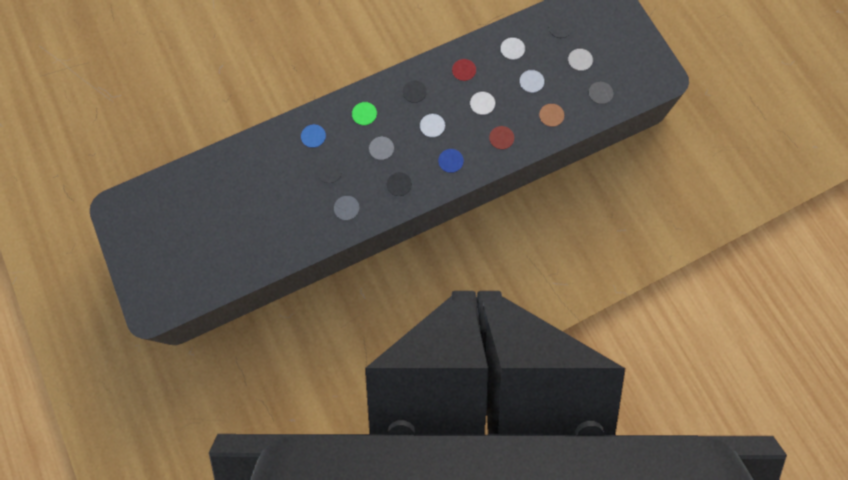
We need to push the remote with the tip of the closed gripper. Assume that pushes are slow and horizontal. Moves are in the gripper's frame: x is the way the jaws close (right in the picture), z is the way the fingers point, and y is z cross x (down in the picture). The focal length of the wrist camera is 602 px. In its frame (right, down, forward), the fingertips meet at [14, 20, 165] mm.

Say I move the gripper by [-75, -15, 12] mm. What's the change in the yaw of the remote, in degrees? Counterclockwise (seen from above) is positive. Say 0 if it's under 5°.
-14
